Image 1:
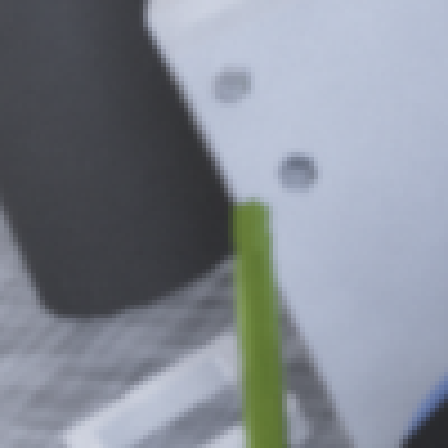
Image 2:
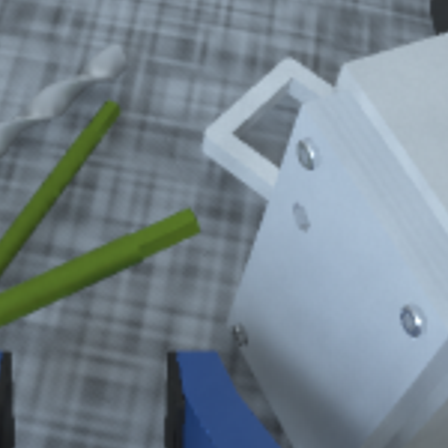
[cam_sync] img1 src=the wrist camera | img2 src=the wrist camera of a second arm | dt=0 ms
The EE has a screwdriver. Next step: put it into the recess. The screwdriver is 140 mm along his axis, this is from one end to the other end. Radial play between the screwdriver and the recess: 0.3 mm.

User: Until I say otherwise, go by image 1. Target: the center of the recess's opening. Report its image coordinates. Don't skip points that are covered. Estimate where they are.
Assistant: (297,173)

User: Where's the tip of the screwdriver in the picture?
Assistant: (251,212)

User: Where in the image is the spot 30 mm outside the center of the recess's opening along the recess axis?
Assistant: (292,294)

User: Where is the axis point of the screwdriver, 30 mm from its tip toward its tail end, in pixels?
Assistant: (263,387)

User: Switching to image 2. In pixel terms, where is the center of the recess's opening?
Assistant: (300,217)

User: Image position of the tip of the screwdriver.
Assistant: (194,219)

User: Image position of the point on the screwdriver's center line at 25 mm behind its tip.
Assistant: (46,288)

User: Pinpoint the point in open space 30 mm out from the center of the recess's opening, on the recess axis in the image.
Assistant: (134,278)

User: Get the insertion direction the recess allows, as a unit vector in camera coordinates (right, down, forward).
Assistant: [0.91, -0.33, 0.23]

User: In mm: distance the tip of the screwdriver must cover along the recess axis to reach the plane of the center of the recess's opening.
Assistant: 19.0 mm

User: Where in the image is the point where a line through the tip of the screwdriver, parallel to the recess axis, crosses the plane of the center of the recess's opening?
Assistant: (300,182)

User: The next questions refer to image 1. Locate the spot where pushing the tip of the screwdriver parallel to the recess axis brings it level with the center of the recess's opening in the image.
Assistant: (256,140)

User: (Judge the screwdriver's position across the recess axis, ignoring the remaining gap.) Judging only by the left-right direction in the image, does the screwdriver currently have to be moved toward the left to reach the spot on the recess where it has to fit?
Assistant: No

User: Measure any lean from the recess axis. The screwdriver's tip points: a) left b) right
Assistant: a

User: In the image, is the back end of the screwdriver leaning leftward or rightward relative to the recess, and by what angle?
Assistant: Rightward, 5°

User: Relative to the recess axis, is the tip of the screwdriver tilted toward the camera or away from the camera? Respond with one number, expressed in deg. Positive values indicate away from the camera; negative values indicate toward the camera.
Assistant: -10

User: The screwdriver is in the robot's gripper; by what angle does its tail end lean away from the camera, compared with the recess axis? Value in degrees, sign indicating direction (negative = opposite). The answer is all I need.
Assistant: 10

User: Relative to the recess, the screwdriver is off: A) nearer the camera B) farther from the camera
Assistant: A

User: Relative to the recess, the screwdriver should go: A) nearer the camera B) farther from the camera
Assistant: B

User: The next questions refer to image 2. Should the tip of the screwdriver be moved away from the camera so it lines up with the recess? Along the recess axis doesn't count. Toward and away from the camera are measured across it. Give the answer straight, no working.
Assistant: yes
